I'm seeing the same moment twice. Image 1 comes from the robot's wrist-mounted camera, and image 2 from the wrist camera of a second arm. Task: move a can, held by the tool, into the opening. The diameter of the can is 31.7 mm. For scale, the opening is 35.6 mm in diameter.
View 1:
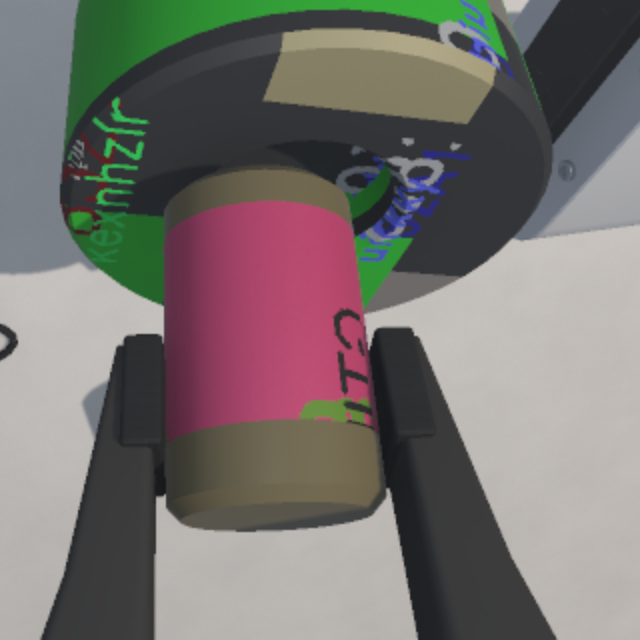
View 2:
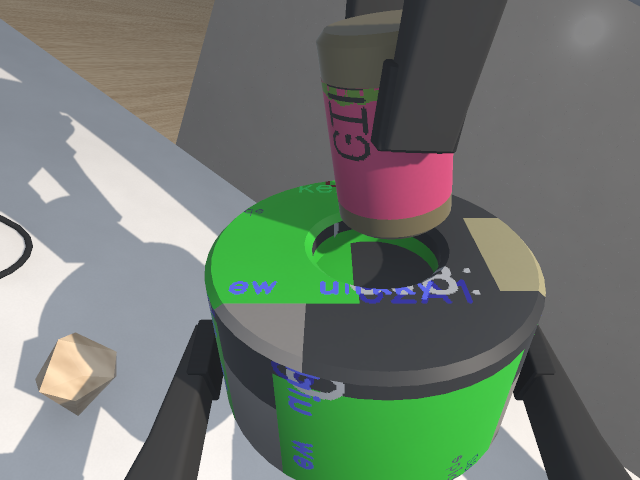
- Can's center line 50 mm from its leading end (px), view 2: [384, 22]
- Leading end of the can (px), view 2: [394, 211]
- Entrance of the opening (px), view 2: [376, 243]
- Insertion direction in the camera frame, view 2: [0.00, 0.83, 0.55]
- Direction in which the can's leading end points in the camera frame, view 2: [0.13, 0.81, 0.57]
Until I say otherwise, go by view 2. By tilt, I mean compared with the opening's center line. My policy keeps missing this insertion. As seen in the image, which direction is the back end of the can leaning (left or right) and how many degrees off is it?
Left, 7 degrees
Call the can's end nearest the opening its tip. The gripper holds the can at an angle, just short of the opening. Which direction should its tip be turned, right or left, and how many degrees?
Left, 7 degrees
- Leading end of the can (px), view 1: [255, 205]
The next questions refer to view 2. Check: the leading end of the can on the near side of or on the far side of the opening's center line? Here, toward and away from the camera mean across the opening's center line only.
Far side
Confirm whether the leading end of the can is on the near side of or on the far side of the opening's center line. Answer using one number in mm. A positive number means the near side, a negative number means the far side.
-10.7
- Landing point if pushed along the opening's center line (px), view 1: [254, 184]
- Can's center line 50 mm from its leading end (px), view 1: [276, 516]
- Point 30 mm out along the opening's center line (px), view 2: [383, 138]
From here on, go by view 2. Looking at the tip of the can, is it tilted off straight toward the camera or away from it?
Away
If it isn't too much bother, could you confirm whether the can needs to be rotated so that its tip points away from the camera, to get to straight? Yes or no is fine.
No
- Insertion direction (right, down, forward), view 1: [-0.04, -0.79, 0.61]
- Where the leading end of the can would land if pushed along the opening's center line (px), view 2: [393, 224]
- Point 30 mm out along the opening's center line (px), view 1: [316, 362]
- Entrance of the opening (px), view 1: [298, 209]
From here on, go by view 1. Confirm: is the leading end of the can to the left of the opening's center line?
Yes
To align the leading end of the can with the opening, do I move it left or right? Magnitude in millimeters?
Right, 7.5 mm
